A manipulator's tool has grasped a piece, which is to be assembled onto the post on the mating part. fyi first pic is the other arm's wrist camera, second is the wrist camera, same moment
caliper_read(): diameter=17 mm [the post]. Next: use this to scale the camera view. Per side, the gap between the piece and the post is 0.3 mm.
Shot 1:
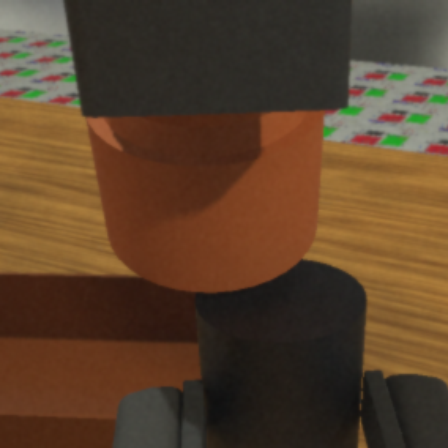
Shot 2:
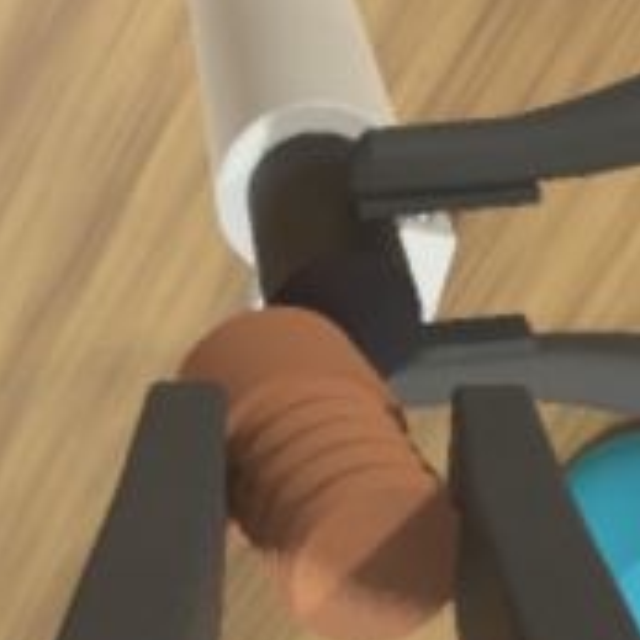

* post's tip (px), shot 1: (280, 296)
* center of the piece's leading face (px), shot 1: (212, 223)
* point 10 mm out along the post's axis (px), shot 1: (279, 200)
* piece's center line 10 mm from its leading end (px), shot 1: (207, 139)
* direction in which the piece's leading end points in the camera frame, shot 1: [0.00, 0.66, 0.75]
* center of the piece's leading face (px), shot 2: (264, 398)
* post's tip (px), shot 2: (345, 322)
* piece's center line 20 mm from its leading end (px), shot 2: (327, 489)
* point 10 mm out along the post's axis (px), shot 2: (356, 367)
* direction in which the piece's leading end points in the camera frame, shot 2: [-0.30, -0.47, 0.83]
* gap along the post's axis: 3.9 mm
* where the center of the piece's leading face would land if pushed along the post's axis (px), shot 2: (261, 380)
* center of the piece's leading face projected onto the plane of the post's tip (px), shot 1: (214, 257)

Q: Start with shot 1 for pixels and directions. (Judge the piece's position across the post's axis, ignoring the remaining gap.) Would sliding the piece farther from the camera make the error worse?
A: Yes

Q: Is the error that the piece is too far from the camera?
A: Yes

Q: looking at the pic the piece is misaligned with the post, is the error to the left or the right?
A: to the left

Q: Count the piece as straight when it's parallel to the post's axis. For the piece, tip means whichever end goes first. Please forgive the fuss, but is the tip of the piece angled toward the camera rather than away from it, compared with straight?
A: No

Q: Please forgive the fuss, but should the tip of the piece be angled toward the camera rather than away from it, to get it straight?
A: Yes

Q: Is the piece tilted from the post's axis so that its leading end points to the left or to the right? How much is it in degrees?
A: left, 0.8°
